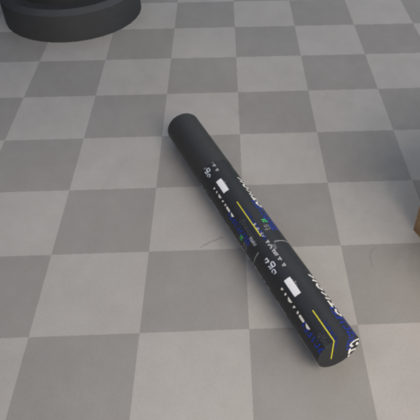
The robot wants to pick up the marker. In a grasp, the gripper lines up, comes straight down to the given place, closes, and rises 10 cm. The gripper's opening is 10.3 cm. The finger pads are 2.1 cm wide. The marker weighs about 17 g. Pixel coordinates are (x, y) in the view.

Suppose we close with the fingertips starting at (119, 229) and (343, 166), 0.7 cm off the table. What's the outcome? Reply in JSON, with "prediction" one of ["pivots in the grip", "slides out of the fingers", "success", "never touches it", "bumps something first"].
{"prediction": "success"}
